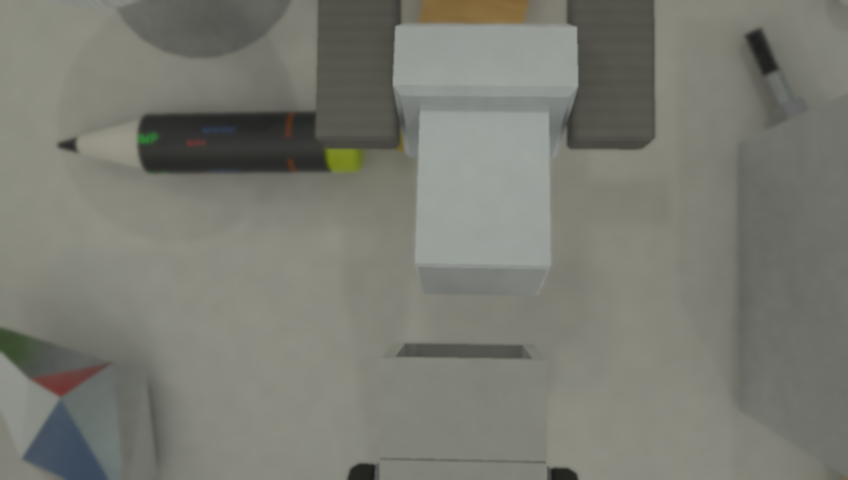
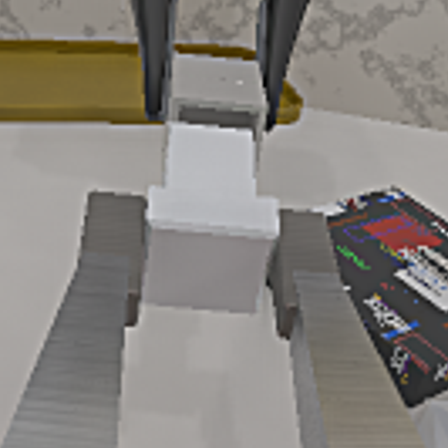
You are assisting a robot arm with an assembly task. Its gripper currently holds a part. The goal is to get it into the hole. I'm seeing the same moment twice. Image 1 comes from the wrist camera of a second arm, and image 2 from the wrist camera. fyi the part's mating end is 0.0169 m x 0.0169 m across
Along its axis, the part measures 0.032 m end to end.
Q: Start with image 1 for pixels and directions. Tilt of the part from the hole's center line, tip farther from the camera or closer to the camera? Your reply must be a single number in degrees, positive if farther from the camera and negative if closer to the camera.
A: -14
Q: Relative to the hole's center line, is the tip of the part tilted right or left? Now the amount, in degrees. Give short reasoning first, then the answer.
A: Tip at (480, 282)
30 mm back along its center line: (483, 78)
If it were straight, that would be at (482, 59)
The difference has a component of 1.4 px right
At about 7.2 px/mm, that's 1.4 / 7.2 = 0.2 mm
Its rear end leans asin(0.2 / 30) = 0° that way
Answer: 0°
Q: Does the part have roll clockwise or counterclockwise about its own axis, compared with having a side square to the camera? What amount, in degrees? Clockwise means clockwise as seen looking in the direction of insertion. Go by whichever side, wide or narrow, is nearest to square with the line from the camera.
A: 1° counterclockwise
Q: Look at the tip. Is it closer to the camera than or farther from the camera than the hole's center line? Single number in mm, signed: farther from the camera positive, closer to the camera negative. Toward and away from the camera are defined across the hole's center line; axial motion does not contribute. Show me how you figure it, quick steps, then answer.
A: Image 1: tip at (480, 282), hole at (463, 350)
Image 2: tip at (206, 155), hole at (214, 144)
Let g be the gap along the axis, d the offset away from image 1's camera, and s the offset to the right in image 1
s ≈ 2.3 mm
In image 1 it looks 9.1 mm out along the axis: 0.99 g + 0.11 d = 9.1
In image 2 it looks 2.3 mm out along the axis: 0.46 g + 0.87 d - 0.19 s = 2.3
Solving: g = 9.4 mm, d = -1.8 mm
Answer: -1.8
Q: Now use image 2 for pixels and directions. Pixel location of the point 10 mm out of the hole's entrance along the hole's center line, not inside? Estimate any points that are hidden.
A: (216, 165)
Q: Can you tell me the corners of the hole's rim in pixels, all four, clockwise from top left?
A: (180, 104), (259, 113), (247, 182), (171, 174)
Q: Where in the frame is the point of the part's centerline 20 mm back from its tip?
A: (205, 224)
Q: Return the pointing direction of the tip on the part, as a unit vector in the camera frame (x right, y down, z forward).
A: [0.03, -0.65, 0.76]
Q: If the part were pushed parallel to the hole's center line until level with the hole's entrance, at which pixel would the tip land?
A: (205, 136)
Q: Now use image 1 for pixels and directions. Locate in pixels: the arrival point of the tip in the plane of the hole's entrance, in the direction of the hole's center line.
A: (480, 352)
